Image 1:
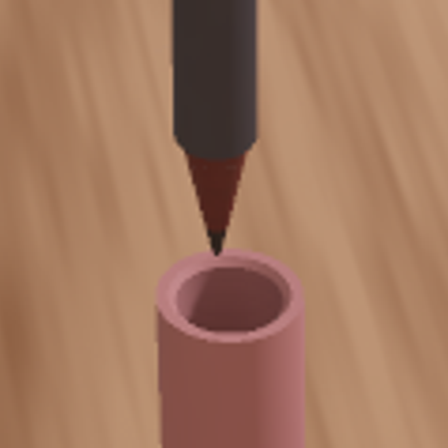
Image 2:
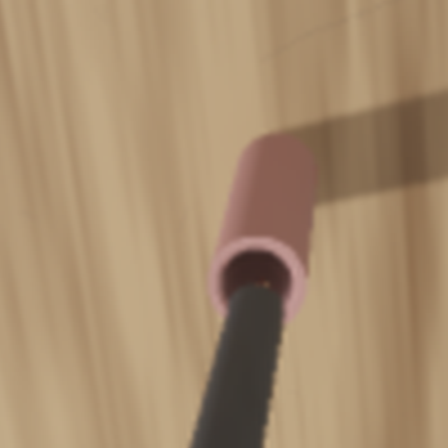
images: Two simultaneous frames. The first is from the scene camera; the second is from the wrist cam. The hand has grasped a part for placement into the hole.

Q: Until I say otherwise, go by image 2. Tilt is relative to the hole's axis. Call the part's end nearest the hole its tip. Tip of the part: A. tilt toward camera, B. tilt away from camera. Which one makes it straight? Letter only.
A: A
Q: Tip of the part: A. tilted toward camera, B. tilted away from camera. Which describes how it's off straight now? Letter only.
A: B
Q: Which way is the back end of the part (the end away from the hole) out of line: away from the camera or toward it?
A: Toward it
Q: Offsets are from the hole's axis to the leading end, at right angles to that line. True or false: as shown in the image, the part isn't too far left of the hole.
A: True
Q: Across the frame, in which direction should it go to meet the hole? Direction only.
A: left
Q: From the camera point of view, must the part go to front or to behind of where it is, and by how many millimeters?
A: To behind, 4 mm
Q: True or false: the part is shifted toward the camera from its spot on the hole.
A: True
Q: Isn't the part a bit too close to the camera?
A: Yes
